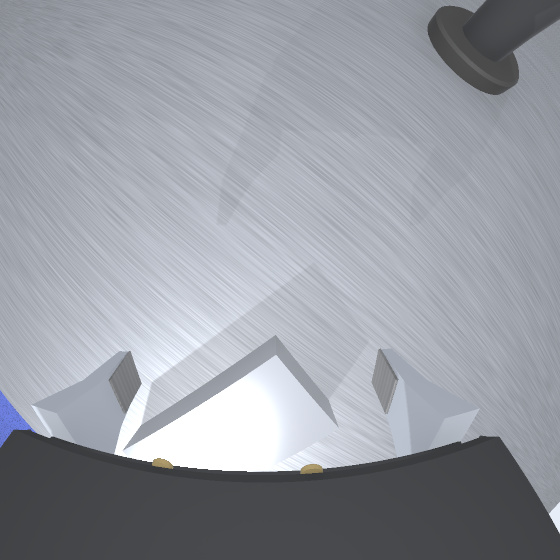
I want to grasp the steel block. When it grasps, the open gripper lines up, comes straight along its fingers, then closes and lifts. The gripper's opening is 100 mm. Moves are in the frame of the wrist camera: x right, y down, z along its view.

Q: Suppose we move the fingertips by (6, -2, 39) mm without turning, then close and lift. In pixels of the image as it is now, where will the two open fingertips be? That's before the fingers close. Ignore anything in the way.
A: (179, 344) and (361, 340)

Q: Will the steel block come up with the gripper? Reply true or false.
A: false
